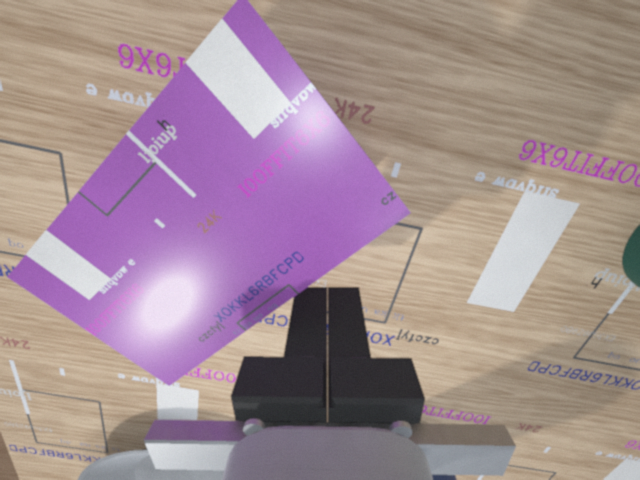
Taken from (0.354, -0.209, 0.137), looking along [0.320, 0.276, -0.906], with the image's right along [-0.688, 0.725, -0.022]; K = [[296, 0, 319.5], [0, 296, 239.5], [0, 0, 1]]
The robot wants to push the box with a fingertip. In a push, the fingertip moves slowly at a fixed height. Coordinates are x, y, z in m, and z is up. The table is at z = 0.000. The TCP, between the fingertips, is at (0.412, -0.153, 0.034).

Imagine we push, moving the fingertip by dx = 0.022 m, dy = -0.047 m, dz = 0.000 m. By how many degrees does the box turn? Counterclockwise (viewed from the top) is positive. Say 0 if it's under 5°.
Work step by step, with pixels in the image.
The push goes from (327, 307) to (207, 273).
In the image, it goes mostly left.
The center of mass is at (228, 210).
The push's line passes below the center of mass.
Pushing left, below the center of mass, turns it clockwise.
Answer: -32

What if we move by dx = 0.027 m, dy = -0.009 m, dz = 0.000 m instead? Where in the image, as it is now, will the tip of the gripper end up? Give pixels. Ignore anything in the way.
(271, 330)

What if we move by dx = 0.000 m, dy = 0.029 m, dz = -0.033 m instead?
(364, 299)

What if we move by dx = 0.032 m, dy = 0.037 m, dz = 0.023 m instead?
(336, 433)

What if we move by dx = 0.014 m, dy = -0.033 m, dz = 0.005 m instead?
(244, 288)

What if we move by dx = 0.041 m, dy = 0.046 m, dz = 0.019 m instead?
(336, 441)

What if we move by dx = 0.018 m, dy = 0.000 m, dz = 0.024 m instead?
(293, 375)

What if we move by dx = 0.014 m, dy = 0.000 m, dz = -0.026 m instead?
(308, 291)
